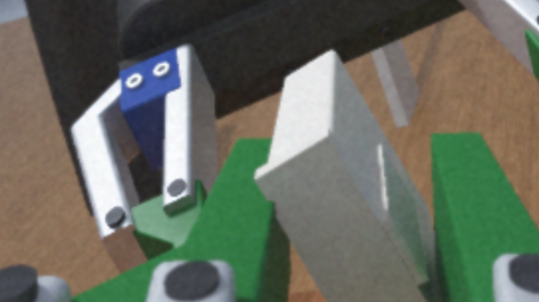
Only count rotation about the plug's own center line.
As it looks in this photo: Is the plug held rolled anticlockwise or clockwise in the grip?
anticlockwise

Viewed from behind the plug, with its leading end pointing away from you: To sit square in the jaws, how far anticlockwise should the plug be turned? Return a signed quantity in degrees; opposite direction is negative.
-29

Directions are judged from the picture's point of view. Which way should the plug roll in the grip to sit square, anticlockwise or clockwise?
clockwise
